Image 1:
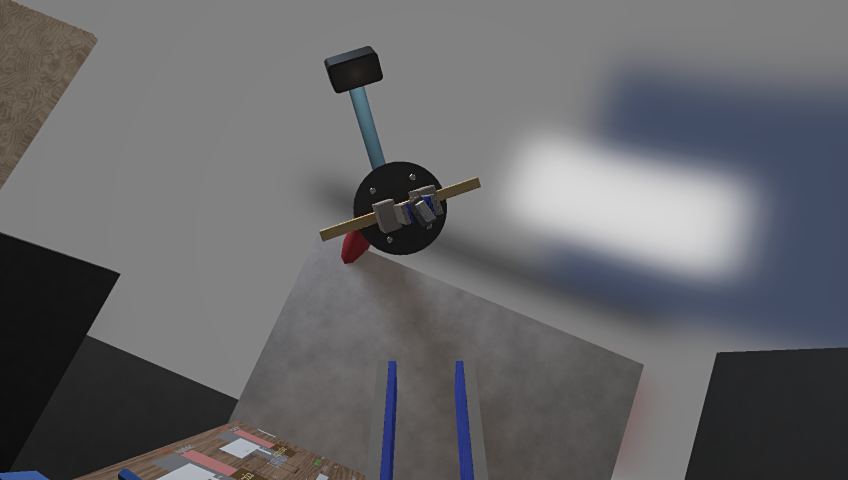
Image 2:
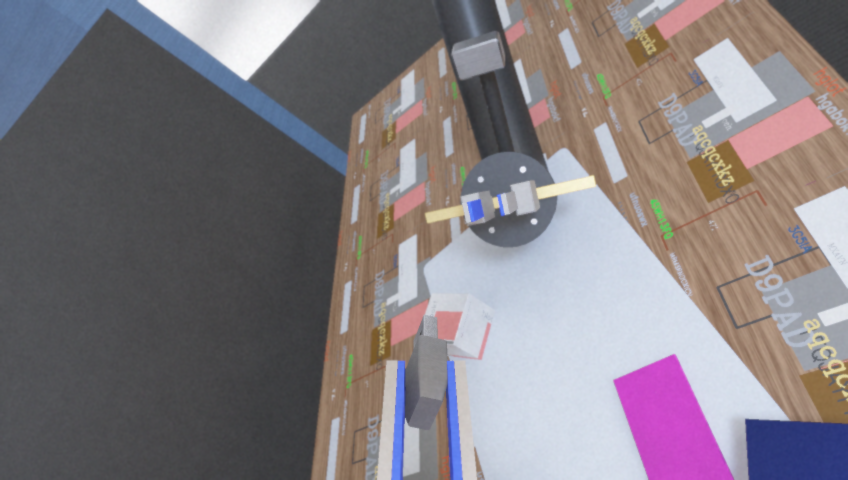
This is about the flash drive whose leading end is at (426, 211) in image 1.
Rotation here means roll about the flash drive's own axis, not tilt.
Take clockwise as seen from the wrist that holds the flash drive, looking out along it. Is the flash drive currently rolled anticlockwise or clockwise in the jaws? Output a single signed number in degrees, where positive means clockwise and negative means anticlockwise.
17
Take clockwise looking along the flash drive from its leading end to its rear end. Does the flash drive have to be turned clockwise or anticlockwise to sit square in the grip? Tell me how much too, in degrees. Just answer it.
clockwise, 17 degrees
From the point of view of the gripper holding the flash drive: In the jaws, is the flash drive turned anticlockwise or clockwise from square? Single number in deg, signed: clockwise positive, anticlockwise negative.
17
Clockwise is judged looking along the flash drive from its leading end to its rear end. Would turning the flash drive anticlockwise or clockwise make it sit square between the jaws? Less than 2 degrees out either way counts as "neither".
clockwise
